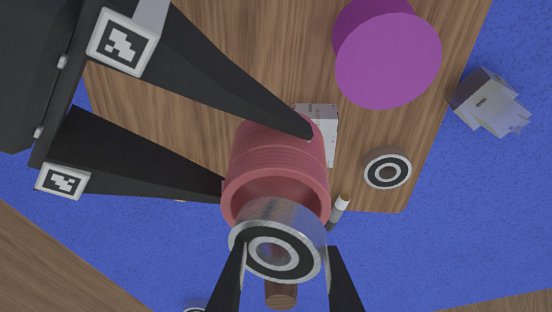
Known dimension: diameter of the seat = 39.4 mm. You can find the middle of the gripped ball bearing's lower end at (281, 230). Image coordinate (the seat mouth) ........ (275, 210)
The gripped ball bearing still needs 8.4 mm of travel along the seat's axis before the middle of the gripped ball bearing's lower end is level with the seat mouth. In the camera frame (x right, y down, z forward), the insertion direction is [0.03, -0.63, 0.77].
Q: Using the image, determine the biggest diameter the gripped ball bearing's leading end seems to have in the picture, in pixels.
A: 92 px
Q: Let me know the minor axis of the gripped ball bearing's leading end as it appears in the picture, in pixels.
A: 58 px
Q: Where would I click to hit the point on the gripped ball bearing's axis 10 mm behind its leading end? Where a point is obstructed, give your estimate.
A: (275, 249)
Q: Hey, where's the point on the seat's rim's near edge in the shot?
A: (276, 176)
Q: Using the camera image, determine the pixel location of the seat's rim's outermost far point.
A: (274, 238)
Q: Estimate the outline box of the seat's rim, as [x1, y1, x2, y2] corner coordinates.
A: [230, 176, 321, 238]
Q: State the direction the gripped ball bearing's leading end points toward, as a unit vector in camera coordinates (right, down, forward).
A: [0.27, -0.61, 0.75]
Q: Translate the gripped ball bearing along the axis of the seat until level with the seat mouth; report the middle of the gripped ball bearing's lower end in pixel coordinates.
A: (281, 214)
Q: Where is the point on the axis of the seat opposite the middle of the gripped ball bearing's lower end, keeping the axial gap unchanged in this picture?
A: (274, 225)
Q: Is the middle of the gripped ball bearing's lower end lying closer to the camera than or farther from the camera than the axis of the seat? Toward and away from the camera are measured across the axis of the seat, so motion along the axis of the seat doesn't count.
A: Farther
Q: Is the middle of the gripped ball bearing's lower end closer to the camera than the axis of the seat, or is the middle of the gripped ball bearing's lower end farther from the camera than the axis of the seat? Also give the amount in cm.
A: Farther, 0.3 cm
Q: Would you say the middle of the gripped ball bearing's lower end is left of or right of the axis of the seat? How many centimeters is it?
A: Right, 0.3 cm
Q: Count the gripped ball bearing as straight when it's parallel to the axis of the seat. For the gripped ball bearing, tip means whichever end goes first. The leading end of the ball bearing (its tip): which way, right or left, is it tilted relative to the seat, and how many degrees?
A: Right, 14°
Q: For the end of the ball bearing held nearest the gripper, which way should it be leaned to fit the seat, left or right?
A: right
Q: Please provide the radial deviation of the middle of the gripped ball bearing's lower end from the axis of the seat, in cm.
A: 0.4 cm
